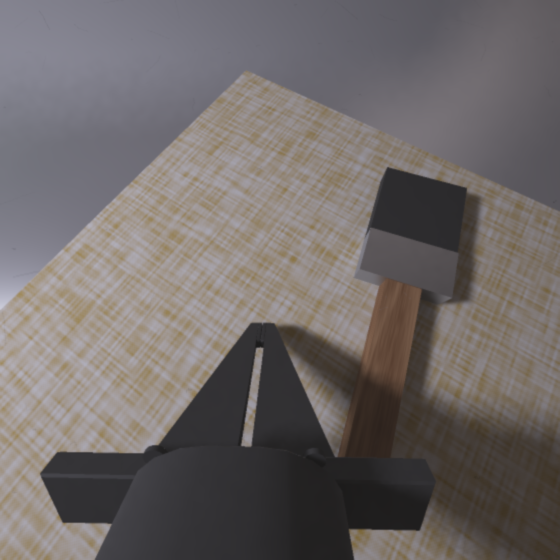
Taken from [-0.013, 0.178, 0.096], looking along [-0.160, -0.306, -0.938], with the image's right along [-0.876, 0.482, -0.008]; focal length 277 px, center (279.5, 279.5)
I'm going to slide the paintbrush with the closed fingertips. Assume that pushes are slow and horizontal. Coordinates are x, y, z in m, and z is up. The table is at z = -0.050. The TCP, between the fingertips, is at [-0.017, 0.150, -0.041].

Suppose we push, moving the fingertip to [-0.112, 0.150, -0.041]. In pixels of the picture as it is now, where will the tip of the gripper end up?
[415, 242]

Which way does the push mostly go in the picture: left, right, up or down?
right

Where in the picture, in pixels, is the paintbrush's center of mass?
[401, 280]

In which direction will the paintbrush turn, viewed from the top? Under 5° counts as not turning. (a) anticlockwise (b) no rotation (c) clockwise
c

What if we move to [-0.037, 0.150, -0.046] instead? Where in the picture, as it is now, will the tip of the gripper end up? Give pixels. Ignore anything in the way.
[296, 308]

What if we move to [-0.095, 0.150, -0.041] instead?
[390, 256]
